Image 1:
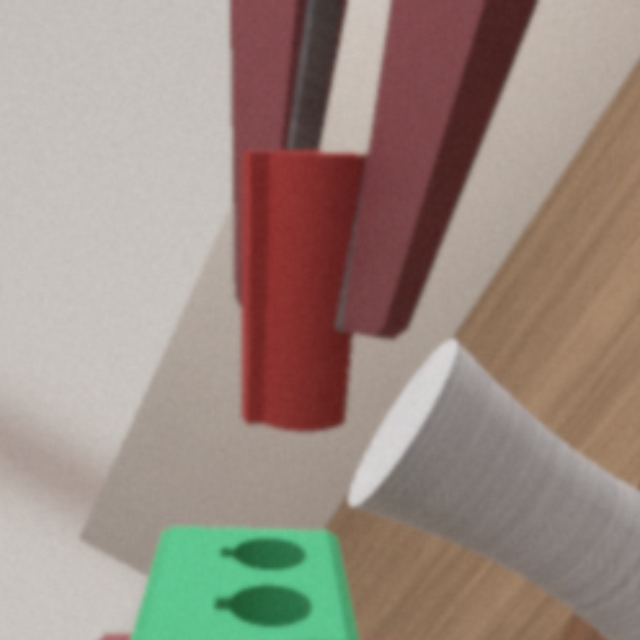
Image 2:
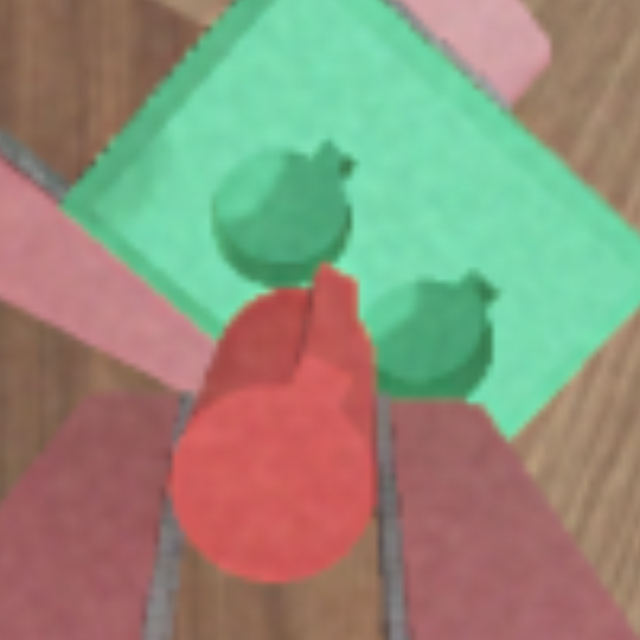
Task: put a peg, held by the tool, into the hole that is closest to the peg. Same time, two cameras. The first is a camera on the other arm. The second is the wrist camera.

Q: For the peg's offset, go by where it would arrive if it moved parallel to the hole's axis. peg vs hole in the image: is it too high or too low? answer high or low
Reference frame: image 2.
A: low
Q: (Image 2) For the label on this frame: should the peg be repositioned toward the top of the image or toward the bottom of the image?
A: Top
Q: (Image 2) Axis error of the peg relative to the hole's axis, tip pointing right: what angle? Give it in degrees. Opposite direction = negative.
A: 2
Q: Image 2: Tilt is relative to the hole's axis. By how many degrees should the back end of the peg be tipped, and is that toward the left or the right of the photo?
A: 2°, toward the right.
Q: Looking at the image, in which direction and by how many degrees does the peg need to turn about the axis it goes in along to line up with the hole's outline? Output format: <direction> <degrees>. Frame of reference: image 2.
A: clockwise 17
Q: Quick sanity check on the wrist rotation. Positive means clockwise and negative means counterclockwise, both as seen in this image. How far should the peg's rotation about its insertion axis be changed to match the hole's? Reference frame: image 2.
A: 17°
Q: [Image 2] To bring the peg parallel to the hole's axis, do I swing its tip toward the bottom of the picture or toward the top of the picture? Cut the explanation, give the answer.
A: Up
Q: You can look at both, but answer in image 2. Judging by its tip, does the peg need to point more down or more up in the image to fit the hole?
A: up
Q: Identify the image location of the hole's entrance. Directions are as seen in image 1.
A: [270, 604]
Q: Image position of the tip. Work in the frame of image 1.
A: [301, 416]
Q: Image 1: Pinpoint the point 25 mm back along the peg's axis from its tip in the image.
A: [312, 203]
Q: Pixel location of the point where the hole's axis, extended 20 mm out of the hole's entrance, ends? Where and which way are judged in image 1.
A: [275, 475]
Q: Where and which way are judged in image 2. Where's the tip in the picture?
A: [295, 365]
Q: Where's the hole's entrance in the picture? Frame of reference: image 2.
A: [281, 220]
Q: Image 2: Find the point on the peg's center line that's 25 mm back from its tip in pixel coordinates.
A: [277, 461]
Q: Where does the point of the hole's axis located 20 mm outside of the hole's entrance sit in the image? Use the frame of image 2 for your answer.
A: [276, 271]
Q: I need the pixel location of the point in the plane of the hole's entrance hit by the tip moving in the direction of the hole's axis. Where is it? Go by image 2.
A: [298, 283]
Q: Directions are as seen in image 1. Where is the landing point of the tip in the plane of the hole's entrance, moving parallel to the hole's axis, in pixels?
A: [291, 589]
